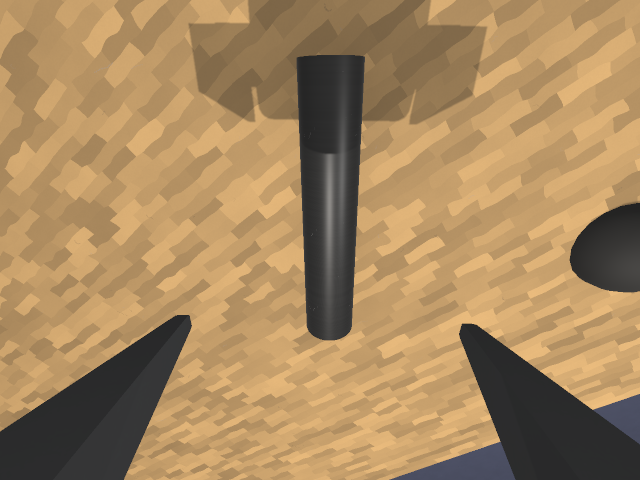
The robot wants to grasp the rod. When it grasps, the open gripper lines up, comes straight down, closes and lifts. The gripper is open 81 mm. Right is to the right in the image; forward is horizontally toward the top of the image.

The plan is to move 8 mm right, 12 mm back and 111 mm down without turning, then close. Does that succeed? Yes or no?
Yes

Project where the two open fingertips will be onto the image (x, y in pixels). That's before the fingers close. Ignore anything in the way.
(277, 216) and (403, 219)

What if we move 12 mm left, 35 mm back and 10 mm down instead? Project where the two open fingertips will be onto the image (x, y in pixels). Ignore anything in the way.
(187, 371) and (399, 378)

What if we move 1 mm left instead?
(187, 319) and (457, 327)

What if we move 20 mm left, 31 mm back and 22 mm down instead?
(178, 341) and (374, 348)

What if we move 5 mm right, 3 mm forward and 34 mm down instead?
(237, 256) and (442, 261)
